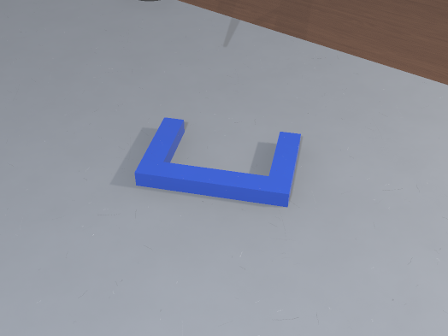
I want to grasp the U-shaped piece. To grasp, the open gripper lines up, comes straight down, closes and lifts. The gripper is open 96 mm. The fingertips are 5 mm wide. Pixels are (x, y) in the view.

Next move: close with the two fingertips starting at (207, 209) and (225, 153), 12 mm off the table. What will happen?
It's held firmly, and lifts cleanly.
